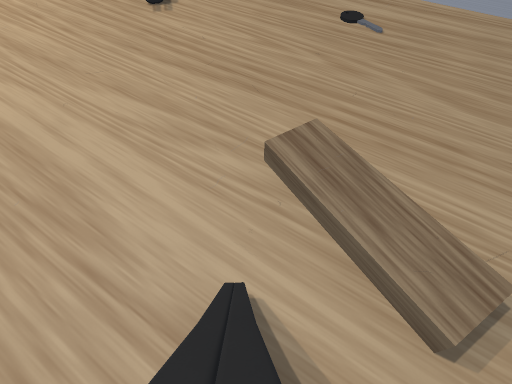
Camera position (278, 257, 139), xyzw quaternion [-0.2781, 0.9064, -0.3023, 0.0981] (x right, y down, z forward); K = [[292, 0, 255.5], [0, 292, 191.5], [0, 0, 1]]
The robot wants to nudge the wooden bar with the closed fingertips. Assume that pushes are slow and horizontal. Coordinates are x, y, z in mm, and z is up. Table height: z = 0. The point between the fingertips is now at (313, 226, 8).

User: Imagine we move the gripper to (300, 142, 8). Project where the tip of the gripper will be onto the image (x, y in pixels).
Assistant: (339, 180)

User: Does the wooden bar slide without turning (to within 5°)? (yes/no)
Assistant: no

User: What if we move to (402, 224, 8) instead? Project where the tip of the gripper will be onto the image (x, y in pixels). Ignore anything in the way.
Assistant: (109, 196)

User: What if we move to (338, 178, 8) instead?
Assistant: (248, 192)
